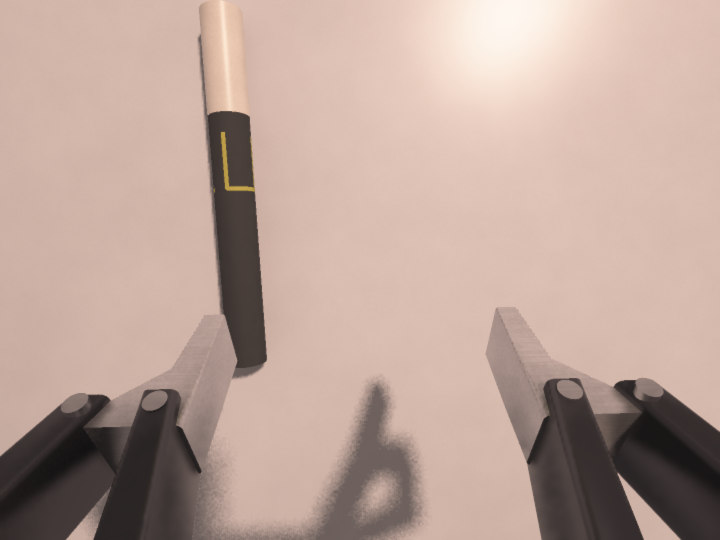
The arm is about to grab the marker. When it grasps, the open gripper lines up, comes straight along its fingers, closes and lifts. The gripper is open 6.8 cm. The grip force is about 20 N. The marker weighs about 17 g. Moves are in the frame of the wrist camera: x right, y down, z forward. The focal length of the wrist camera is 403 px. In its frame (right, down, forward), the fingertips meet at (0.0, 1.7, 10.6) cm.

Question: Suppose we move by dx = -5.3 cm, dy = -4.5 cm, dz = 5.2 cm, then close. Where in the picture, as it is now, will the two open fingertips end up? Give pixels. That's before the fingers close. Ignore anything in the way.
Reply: (137, 200) and (311, 195)

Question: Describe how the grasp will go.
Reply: It's held firmly, and lifts cleanly.

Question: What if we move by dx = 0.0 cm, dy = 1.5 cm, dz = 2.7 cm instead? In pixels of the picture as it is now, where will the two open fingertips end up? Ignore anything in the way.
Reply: (257, 371) and (463, 365)

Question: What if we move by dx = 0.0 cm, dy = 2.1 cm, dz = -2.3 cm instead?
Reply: (195, 462) and (526, 453)

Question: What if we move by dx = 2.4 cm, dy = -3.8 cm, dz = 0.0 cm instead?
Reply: (322, 192) and (581, 185)

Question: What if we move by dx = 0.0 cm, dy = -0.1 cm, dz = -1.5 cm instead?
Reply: (209, 348) and (512, 340)

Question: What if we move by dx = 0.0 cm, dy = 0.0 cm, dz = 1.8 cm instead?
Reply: (249, 329) and (471, 323)
